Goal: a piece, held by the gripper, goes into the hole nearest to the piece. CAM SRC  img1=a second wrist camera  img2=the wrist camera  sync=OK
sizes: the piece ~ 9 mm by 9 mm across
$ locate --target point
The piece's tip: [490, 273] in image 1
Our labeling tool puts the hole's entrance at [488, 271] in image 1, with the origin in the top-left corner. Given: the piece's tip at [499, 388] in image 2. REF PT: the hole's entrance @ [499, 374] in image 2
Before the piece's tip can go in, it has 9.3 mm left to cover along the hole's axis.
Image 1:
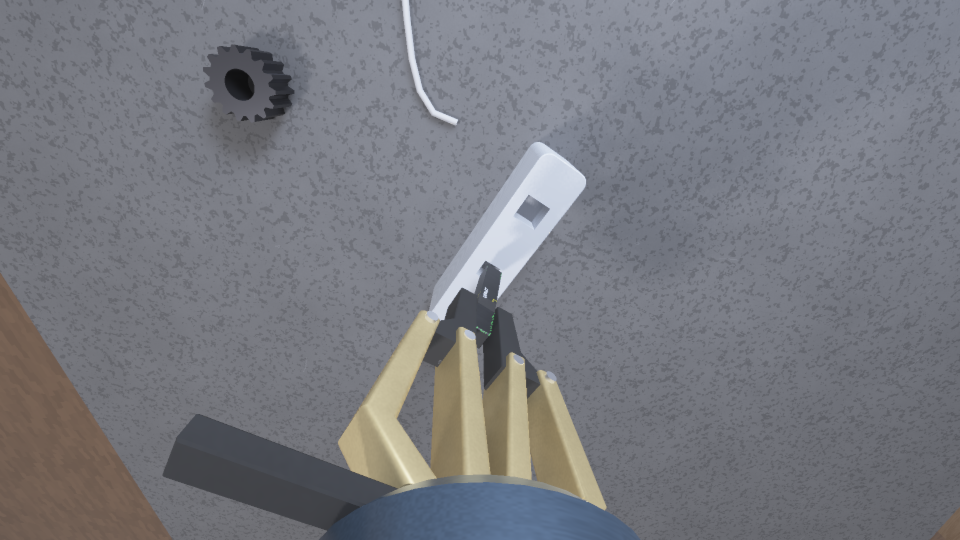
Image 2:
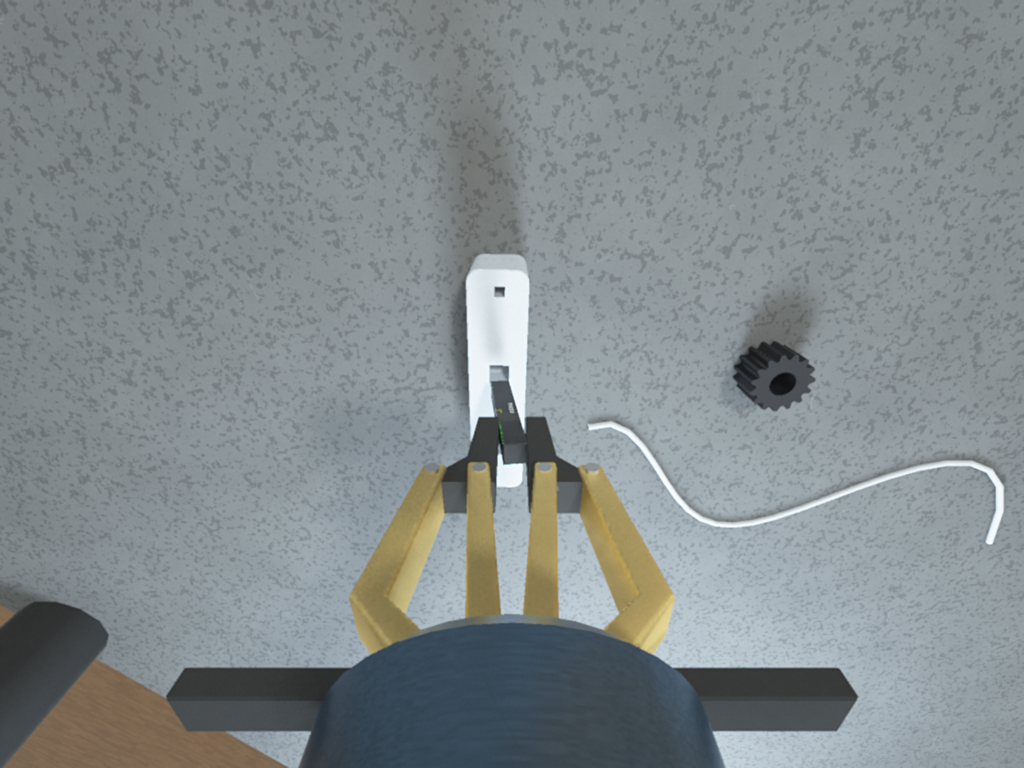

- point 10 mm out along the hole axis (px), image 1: [488, 279]
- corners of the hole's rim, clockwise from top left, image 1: [485, 260], [500, 269], [490, 282], [475, 273]
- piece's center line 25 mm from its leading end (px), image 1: [485, 295]
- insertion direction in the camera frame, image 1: [0.00, -0.45, 0.90]
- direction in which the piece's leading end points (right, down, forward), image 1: [0.13, -0.43, 0.89]
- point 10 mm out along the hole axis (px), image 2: [498, 383]
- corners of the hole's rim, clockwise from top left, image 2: [489, 365], [509, 365], [509, 383], [489, 383]
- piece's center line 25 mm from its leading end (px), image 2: [505, 411]
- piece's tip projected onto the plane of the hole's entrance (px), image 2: [500, 380]
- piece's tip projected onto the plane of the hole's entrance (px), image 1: [490, 266]

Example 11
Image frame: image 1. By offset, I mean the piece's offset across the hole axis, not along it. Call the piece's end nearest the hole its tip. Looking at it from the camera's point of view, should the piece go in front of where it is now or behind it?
behind

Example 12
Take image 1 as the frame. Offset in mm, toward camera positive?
3.1 mm

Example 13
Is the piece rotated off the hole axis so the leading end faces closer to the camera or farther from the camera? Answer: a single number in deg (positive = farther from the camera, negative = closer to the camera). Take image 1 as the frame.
+1

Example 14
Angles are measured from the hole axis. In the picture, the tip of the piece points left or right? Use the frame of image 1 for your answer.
right

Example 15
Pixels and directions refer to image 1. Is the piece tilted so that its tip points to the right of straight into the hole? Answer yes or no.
yes

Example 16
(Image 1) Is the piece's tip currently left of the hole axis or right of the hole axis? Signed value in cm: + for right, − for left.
+0.15

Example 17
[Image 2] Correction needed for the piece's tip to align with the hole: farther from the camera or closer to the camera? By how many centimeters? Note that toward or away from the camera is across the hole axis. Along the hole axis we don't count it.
0.34 cm closer

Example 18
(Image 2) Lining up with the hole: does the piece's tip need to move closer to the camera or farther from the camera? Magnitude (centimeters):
0.34 cm closer
